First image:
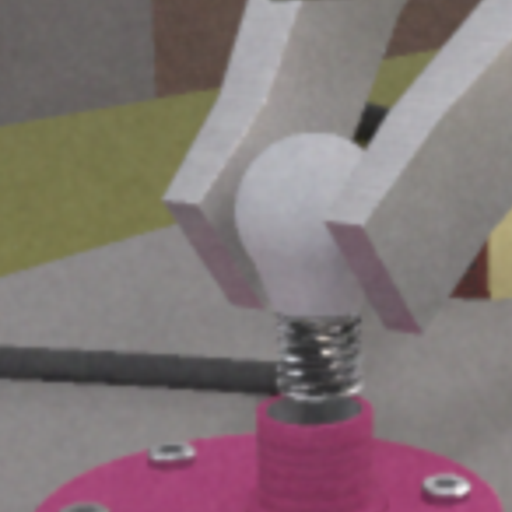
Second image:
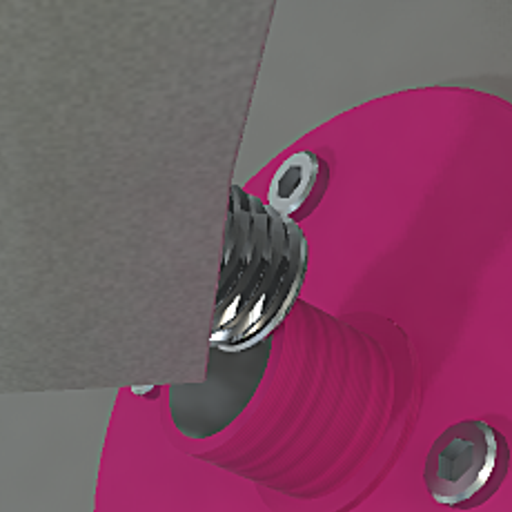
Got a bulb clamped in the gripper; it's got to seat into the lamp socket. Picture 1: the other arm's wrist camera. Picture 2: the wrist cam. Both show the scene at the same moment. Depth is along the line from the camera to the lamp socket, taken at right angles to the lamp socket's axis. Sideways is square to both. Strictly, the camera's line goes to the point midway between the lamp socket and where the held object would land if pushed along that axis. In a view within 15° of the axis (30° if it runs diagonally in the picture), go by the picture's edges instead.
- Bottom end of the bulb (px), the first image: [320, 390]
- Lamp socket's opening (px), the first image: [314, 409]
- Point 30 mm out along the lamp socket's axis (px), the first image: [309, 192]
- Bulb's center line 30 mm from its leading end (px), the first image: [313, 177]
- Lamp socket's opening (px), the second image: [218, 365]
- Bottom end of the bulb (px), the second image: [260, 288]
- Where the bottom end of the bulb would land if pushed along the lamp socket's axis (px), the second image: [262, 289]
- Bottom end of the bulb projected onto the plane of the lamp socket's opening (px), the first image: [320, 392]
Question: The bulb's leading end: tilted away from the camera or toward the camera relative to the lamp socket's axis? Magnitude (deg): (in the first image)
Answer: Toward, 1°
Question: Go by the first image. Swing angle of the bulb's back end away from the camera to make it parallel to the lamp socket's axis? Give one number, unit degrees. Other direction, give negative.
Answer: -1
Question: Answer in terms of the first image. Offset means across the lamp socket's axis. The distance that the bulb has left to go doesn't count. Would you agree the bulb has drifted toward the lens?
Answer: No
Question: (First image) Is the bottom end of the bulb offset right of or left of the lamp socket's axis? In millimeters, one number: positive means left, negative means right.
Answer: -1
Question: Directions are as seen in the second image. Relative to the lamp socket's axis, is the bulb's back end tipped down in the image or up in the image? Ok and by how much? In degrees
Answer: Up, 1°
